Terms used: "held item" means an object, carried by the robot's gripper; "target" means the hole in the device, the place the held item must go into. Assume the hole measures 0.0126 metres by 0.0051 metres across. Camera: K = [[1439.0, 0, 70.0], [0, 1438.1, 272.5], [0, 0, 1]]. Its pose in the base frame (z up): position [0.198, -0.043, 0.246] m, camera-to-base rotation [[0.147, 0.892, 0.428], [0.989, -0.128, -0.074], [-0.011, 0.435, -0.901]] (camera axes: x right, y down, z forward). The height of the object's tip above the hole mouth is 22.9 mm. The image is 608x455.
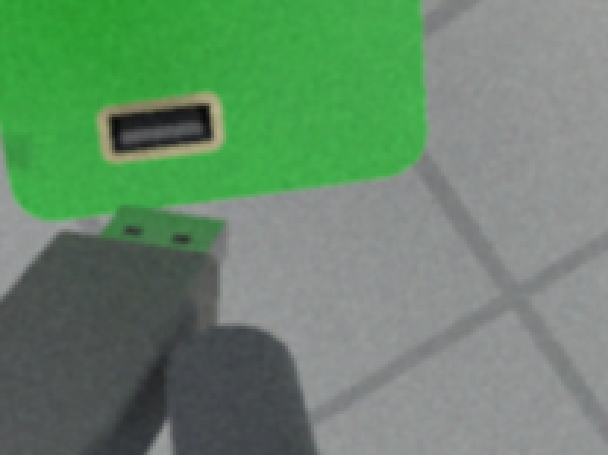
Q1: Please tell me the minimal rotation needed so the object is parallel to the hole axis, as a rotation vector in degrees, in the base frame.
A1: [-22, -1, 0]
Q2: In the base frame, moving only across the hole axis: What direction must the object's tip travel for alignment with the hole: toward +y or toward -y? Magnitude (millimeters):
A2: 0.0 mm
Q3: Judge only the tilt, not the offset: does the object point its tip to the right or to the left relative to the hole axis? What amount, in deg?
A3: Right, 21.5°
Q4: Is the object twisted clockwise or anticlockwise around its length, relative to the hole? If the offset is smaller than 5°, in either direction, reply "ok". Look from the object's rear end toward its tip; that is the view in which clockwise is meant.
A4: Clockwise
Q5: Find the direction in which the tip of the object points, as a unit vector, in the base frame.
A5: [-0.01, 0.37, -0.93]
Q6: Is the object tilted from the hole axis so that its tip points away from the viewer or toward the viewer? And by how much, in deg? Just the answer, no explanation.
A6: Toward, 0.8°
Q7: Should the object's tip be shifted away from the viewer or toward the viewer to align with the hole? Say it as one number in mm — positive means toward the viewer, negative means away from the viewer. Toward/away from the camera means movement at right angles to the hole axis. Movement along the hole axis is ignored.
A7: 3.2
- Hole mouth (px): (160, 128)
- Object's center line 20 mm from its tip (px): (109, 321)
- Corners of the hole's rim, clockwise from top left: (106, 115), (210, 101), (215, 141), (111, 155)
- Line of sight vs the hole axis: 20.2°
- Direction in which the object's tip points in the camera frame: [0.37, -0.46, 0.80]
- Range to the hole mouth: 17.5 cm
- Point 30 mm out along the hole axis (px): (174, 229)
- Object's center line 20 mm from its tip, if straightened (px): (185, 316)
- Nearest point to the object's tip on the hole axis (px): (170, 202)
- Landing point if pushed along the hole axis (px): (164, 153)
